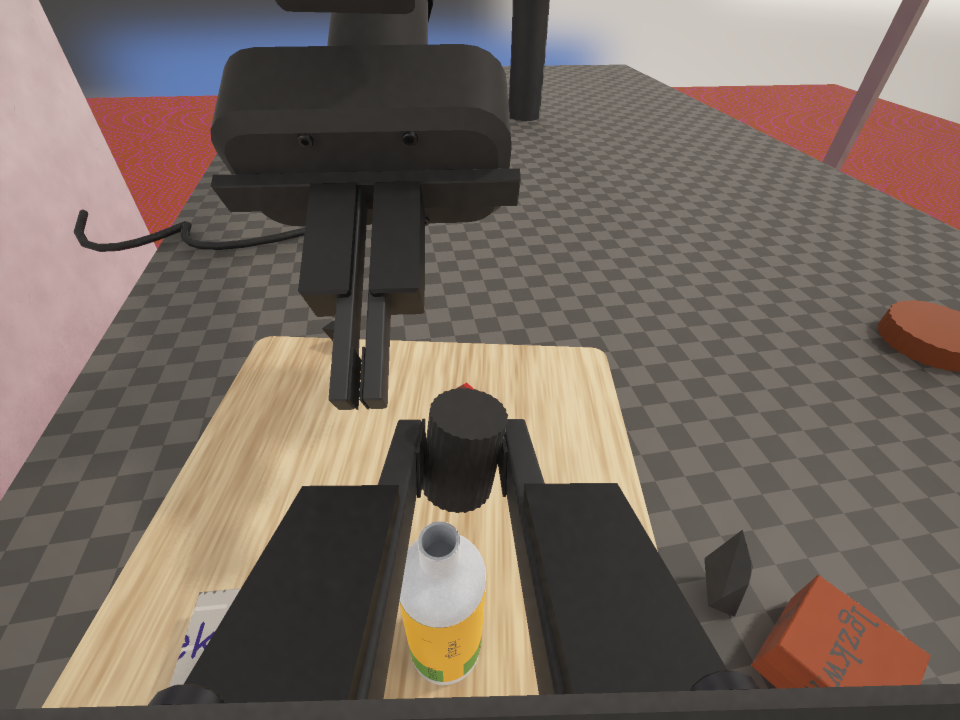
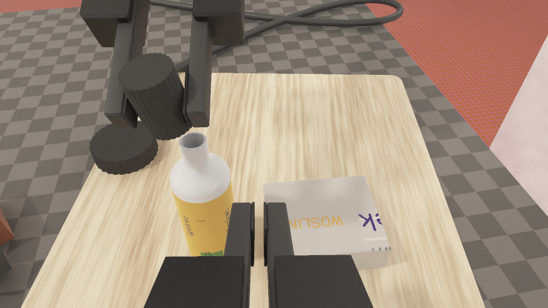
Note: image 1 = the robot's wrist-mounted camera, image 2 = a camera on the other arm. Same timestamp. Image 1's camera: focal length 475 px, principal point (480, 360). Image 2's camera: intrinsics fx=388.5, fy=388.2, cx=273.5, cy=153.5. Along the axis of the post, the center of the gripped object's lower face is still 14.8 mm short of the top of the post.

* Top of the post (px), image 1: (439, 540)
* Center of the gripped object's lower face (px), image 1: (456, 484)
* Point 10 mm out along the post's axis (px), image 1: (437, 519)
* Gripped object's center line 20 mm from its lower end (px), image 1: (467, 421)
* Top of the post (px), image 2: (192, 140)
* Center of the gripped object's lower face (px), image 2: (171, 121)
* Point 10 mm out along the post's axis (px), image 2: (188, 120)
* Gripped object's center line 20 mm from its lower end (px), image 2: (148, 77)
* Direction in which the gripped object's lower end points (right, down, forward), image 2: [0.13, 0.61, 0.78]
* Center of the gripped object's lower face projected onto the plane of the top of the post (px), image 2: (178, 152)
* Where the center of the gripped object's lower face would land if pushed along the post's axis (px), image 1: (456, 516)
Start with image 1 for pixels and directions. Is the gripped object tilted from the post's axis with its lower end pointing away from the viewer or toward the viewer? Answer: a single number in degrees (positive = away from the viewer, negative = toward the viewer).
-8
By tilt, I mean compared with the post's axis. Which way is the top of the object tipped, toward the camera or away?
away
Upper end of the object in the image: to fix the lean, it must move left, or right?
left
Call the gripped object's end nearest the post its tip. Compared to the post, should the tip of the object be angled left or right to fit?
Right.
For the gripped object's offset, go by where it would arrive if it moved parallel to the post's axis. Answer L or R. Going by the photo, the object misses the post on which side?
R
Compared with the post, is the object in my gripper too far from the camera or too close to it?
It's too far from the camera.
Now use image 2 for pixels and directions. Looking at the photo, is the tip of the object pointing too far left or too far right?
It's pointing too far right.
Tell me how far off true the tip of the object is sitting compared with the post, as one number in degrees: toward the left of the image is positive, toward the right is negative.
-9°
